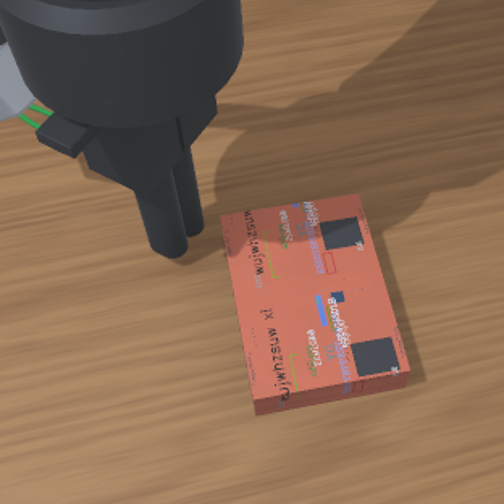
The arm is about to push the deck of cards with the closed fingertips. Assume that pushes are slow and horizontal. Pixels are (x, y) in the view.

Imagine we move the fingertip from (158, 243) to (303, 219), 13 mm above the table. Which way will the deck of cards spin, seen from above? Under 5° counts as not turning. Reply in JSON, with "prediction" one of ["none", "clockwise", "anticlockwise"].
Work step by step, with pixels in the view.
In the view, it goes mostly right.
The center of mass is at (309, 299).
The push's line passes above the center of mass.
Pushing right, above the center of mass, turns it clockwise.
Answer: {"prediction": "clockwise"}
